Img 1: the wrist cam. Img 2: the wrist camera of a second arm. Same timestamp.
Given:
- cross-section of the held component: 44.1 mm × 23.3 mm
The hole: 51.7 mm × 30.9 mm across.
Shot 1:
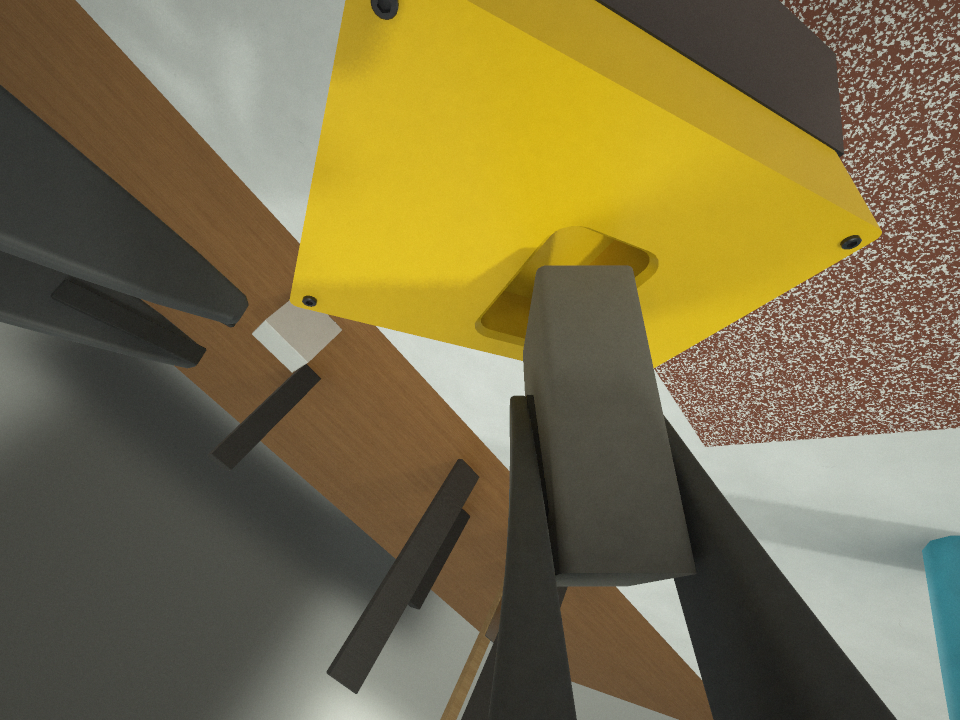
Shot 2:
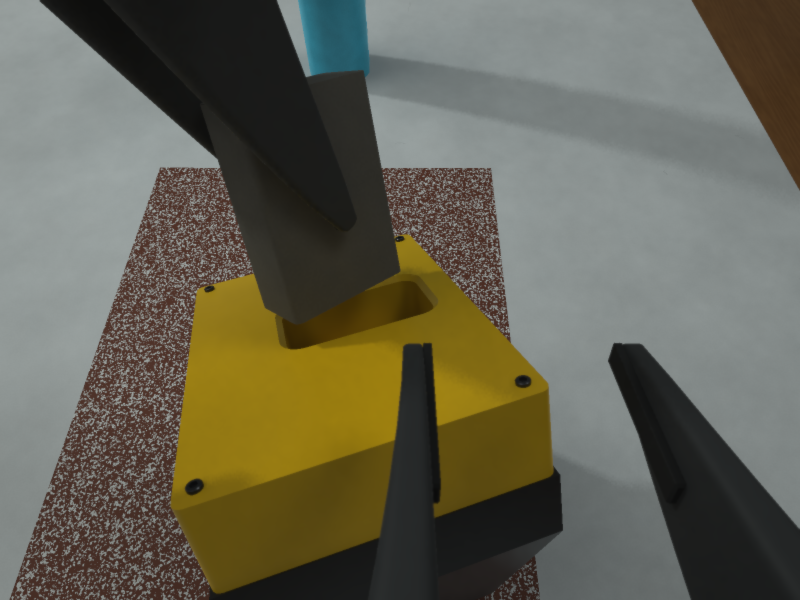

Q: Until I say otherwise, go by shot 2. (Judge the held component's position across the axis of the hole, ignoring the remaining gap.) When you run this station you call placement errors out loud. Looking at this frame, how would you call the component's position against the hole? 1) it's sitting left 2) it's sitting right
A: 1
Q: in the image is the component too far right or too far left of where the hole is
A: too far left
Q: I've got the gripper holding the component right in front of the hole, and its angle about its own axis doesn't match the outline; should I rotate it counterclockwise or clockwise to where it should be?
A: Rotate it 26° clockwise.
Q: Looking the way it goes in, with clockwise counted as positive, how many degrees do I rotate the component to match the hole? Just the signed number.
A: +26
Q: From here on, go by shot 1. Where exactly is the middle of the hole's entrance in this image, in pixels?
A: (557, 300)
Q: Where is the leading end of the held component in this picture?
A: (570, 318)
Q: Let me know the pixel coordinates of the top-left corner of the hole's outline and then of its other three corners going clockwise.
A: (564, 225), (661, 262), (553, 350), (474, 330)
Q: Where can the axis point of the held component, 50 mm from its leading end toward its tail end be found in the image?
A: (591, 502)
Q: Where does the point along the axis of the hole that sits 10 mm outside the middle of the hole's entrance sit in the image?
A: (560, 328)
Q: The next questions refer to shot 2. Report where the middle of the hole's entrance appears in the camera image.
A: (354, 308)
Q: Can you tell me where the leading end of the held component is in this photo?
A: (333, 288)
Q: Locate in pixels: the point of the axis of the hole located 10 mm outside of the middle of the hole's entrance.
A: (348, 283)
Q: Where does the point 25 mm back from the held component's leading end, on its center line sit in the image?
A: (316, 219)
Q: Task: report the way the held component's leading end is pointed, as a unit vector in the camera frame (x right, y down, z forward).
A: [0.17, 0.87, 0.46]
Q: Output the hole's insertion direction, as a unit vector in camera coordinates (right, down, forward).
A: [0.17, 0.87, 0.46]
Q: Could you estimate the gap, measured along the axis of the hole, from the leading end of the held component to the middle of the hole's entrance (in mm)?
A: 9.9 mm
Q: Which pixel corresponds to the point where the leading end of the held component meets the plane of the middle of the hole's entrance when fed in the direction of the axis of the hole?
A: (340, 312)
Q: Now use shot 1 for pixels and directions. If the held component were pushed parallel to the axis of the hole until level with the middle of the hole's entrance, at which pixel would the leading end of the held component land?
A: (567, 289)
